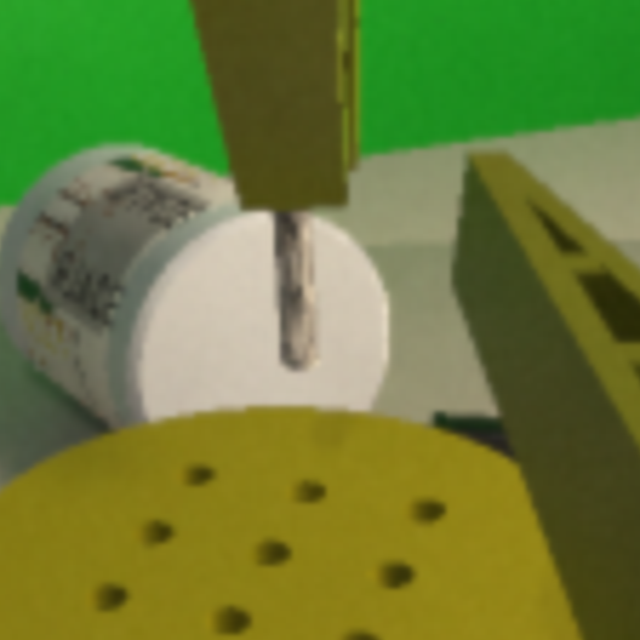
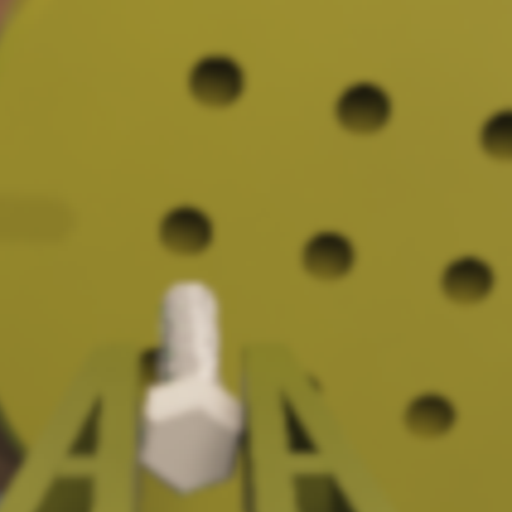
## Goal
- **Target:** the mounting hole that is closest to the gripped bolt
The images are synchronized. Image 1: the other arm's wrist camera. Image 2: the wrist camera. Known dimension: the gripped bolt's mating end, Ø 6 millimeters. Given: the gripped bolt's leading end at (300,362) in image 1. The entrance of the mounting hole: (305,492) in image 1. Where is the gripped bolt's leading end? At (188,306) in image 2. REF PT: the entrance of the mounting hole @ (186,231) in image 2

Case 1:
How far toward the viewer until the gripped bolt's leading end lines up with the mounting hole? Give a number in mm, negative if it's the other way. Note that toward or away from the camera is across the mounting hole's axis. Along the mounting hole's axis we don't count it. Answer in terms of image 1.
-0.2

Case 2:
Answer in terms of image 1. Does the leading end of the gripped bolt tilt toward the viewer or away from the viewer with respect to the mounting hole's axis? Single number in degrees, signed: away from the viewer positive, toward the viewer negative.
0
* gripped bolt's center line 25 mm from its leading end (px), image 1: (291,216)
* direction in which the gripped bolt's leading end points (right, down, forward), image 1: [0.10, 0.92, 0.37]
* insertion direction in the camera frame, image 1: [0.10, 0.92, 0.37]
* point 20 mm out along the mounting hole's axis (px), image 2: (187,295)
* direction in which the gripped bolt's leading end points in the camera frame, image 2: [-0.03, -0.44, 0.90]
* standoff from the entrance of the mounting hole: 24.0 mm
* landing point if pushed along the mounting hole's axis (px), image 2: (187,229)
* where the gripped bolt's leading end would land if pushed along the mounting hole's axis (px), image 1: (307,492)

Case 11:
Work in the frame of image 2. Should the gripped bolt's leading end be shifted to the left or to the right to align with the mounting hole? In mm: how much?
left, 0.1 mm
